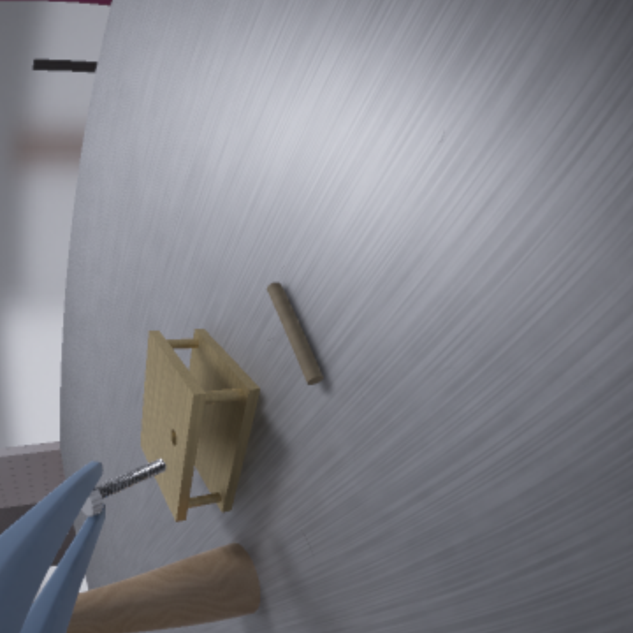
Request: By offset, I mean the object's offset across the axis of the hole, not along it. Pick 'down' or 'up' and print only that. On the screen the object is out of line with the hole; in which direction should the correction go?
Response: up

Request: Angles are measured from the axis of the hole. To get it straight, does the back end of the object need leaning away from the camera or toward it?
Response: Away from the camera

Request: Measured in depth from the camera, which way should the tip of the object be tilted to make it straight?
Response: Toward the camera

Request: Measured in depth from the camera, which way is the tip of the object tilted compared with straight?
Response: Away from the camera

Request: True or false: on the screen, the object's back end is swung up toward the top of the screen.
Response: False
